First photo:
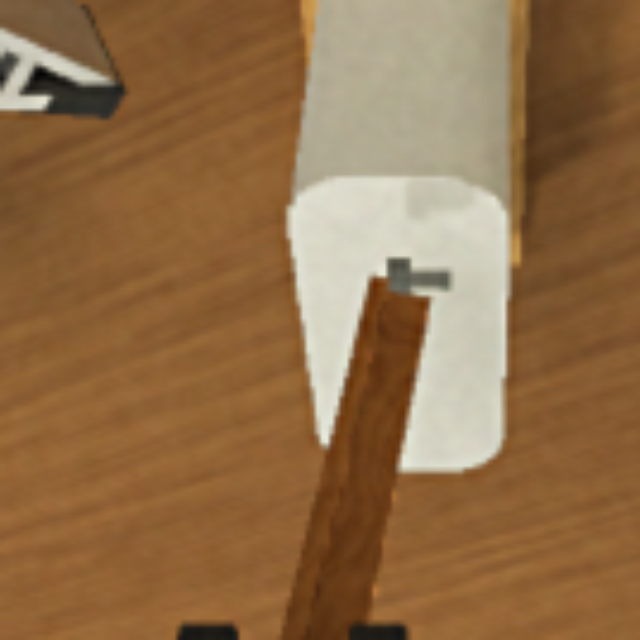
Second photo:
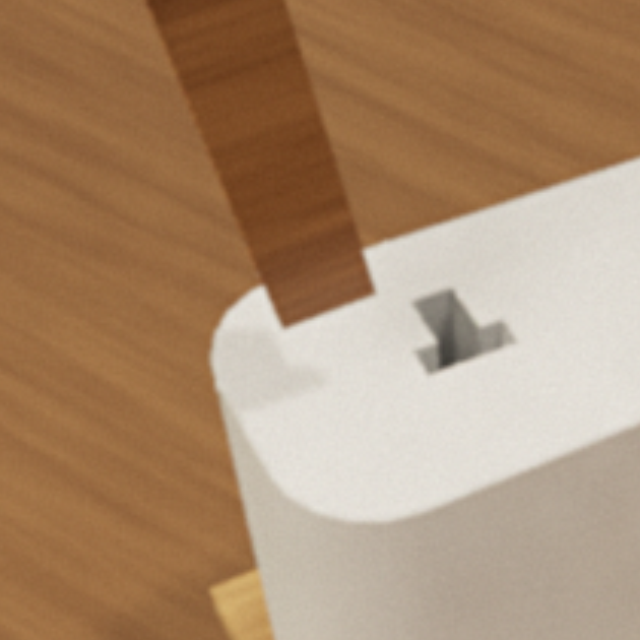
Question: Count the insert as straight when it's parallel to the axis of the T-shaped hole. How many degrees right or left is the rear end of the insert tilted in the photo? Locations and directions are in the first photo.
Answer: 6° left.
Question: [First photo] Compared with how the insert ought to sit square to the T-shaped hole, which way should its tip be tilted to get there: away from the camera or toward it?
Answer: Toward it
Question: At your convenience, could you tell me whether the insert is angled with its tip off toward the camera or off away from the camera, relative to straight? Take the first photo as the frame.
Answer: Away
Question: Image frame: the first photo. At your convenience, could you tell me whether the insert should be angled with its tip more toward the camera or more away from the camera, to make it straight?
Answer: Toward
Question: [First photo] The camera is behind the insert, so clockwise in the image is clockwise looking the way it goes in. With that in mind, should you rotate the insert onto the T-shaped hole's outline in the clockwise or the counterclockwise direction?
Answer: Rotate it in the counterclockwise direction.
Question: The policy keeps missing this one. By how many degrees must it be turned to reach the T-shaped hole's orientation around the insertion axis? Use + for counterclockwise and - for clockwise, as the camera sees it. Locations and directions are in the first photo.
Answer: 4°
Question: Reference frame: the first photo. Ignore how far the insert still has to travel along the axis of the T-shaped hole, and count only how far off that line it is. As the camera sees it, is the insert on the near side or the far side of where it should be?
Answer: the near side
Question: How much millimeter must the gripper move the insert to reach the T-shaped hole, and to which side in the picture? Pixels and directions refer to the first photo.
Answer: 2.4 mm to the right
